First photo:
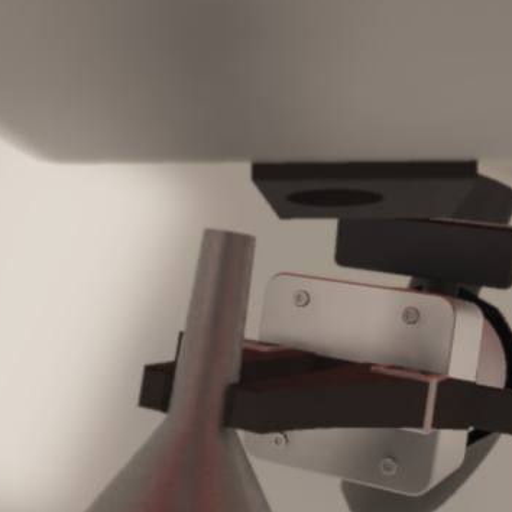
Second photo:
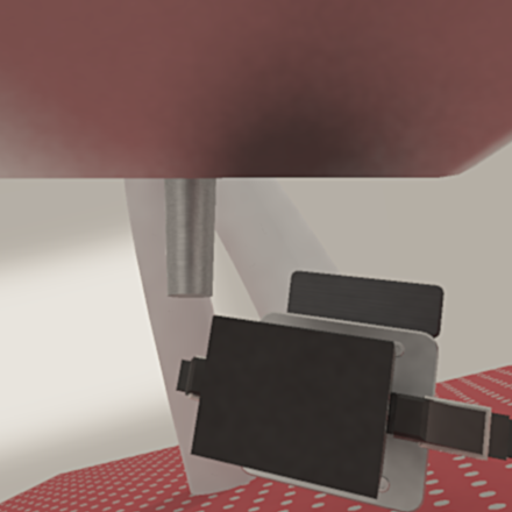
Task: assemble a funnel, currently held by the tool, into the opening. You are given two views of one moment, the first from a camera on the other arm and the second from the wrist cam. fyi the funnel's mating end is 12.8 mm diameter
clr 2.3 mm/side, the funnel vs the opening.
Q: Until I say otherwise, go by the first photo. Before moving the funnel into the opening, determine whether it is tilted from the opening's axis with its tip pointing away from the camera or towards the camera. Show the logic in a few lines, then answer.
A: If it were straight, the funnel would be seen about 82° from end-on
It's seen about 86° from end-on
Its tail end leans 86 - 82 = 4° away from the camera, so its tip points towards the camera
Final answer: Towards
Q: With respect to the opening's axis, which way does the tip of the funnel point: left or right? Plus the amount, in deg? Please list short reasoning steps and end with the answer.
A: Tip at [230, 232]
50 mm back along its center line: [189, 490]
If it were straight, that would be at [227, 496]
The difference has a component of 39.9 px left
At about 5.32 px/mm, that's 39.9 / 5.32 = 7.5 mm
Its tail end leans asin(7.5 / 50) = 9° that way, so its tip points right
Final answer: Right, 9°
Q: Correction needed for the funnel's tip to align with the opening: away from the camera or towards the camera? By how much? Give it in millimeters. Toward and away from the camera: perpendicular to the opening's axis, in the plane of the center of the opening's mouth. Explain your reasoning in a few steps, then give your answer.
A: The first photo: tip at [230, 232], opening at [334, 198]
The second photo: tip at [189, 295], opening at [292, 332]
Let g be the gap along the axis, d the offset away from the first photo's camera, and s the offset to the right in the first photo
s ≈ -19.2 mm
In the first photo it looks 6.6 mm out along the axis: 0.98 g + 0.18 d + 0.01 s = 6.6
In the second photo it looks -23.3 mm across the axis (right is positive): -0.28 d + 0.96 s = -23.3
Solving: g = 3.7 mm, d = 17.4 mm
Final answer: Towards, 17.4 mm
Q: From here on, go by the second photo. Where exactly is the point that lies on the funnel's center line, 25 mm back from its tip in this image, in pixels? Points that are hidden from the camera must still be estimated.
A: [190, 187]
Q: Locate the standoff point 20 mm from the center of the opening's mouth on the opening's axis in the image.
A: [303, 249]
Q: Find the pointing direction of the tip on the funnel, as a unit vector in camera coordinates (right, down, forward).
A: [-0.01, 0.99, -0.17]
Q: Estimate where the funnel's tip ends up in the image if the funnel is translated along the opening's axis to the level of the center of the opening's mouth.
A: [187, 312]
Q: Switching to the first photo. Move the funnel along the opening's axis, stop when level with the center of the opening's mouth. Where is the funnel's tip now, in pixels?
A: [230, 213]
